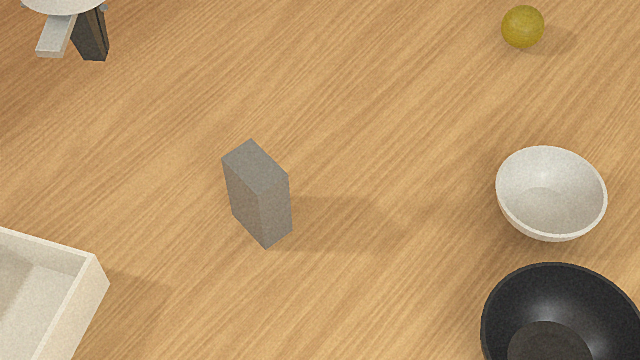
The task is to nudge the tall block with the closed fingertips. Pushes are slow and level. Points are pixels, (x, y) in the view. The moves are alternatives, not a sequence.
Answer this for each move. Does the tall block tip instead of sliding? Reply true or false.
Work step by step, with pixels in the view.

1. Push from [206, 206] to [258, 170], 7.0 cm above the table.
Center of mass: [258, 195]
The push is 7.0 cm up, and the edge of the base is 1.4 cm past the center of mass.
Tipping takes table friction over about 0.2, and most tables have more.
Answer: true

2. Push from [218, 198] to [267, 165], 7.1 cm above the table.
Center of mass: [258, 195]
The push is 7.1 cm up, and the edge of the base is 1.4 cm past the center of mass.
Tipping takes table friction over about 0.2, and most tables have more.
Answer: true
